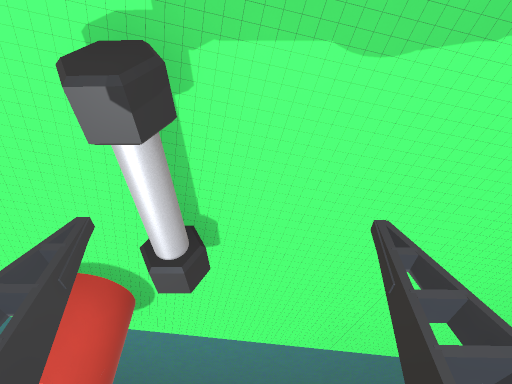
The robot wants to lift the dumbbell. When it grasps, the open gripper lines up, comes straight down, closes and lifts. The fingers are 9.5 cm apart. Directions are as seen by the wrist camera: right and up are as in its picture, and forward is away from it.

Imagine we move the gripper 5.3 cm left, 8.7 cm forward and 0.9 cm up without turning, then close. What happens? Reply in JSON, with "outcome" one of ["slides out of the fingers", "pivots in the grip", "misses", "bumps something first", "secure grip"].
{"outcome": "secure grip"}
